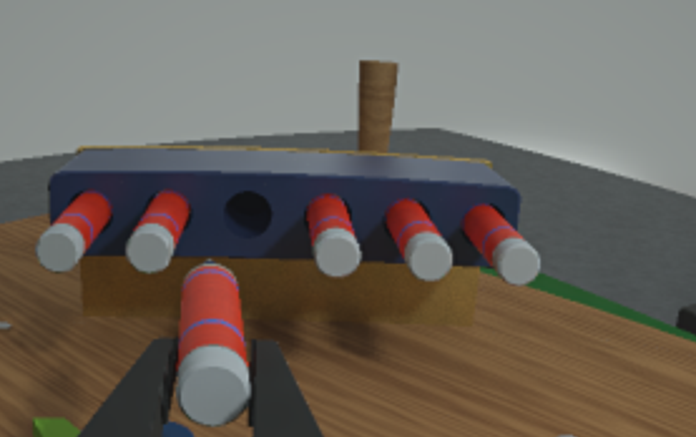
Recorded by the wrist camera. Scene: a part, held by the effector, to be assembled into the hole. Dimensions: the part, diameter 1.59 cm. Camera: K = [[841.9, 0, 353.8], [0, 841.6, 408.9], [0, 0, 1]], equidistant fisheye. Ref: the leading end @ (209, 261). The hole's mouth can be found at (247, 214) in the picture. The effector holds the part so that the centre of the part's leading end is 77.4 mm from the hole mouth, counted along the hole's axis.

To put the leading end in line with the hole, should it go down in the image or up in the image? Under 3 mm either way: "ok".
down

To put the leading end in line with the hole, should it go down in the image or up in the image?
down
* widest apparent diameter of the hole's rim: 49 px
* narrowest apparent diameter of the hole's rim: 47 px
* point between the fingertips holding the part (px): (215, 346)
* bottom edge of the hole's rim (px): (248, 238)
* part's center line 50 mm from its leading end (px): (210, 319)
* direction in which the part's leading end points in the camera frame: [-0.17, -0.46, 0.87]
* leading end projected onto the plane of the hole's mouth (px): (223, 204)
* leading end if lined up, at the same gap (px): (240, 273)
